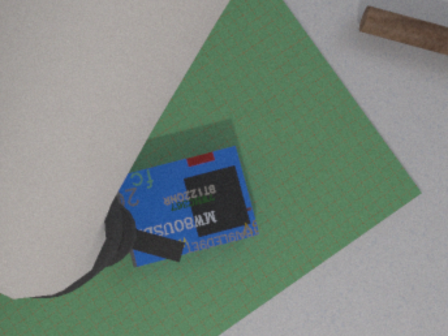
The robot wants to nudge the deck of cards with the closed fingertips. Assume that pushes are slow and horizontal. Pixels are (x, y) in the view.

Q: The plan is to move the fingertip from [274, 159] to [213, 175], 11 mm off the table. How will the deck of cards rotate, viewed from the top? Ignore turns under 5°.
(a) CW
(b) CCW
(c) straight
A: b
